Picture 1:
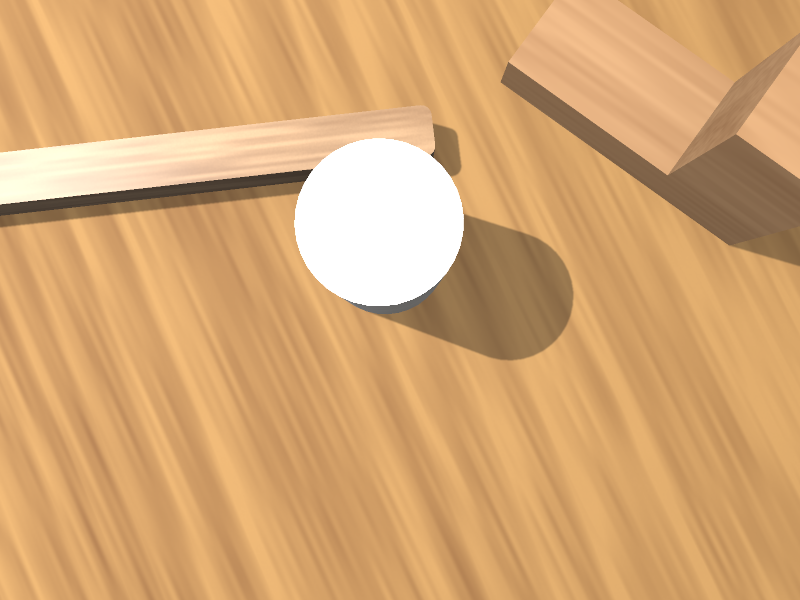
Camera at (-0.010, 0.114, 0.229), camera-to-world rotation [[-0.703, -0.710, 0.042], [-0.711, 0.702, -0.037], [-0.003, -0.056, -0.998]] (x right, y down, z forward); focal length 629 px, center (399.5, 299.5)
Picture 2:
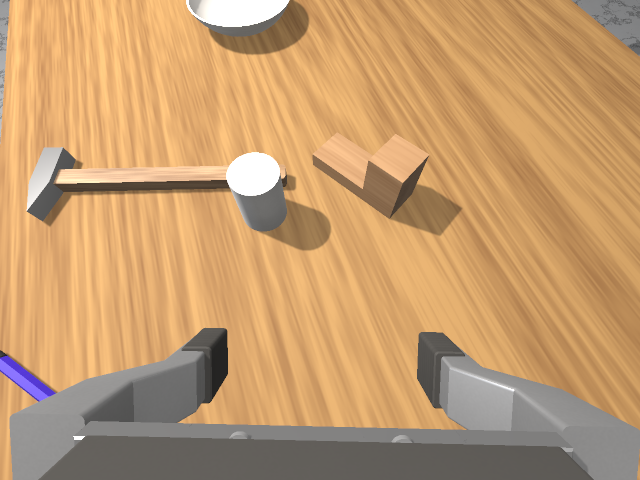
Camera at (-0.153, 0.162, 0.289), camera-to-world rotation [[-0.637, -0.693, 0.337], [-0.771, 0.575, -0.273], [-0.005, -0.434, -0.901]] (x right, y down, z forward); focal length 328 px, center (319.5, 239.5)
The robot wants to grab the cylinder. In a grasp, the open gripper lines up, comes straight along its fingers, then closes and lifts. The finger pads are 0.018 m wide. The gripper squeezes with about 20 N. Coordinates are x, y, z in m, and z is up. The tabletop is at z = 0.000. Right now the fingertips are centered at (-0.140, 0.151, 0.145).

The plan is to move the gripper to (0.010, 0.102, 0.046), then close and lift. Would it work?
Yes
